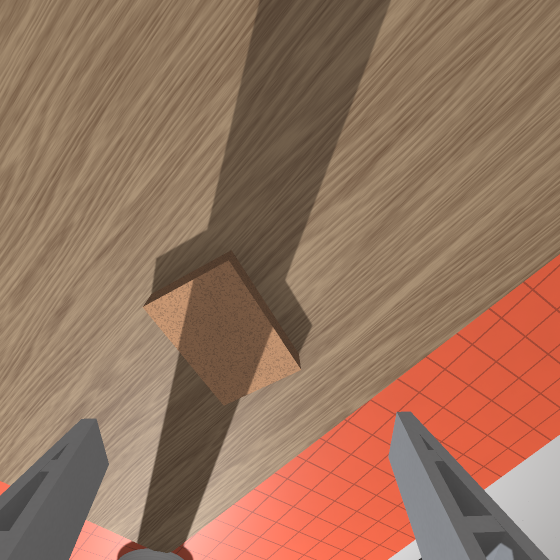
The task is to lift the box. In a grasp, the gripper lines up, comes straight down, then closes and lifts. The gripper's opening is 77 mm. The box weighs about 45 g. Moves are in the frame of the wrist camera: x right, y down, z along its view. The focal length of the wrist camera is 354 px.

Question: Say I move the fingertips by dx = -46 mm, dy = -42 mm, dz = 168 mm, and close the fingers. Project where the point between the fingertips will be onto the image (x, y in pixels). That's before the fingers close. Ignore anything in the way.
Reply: [206, 280]

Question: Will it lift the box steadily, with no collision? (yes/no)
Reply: no

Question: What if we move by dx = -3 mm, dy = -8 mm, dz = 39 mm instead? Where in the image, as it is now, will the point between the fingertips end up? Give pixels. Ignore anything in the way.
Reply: [250, 371]
